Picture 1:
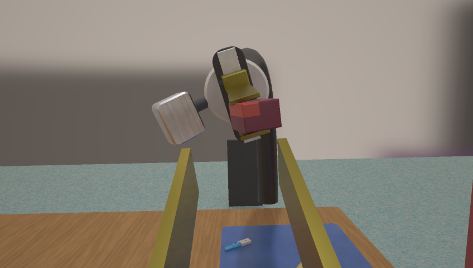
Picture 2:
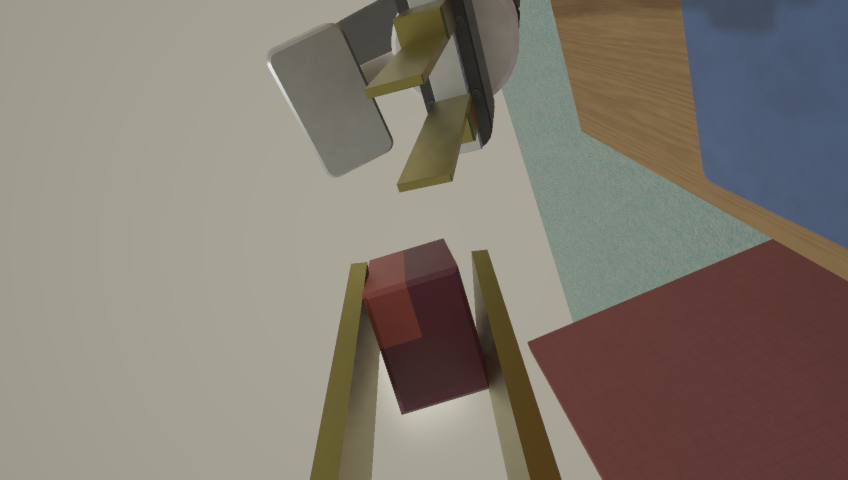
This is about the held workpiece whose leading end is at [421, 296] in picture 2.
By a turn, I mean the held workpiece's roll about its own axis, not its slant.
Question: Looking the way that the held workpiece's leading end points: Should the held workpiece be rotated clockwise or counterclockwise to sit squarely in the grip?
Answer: clockwise
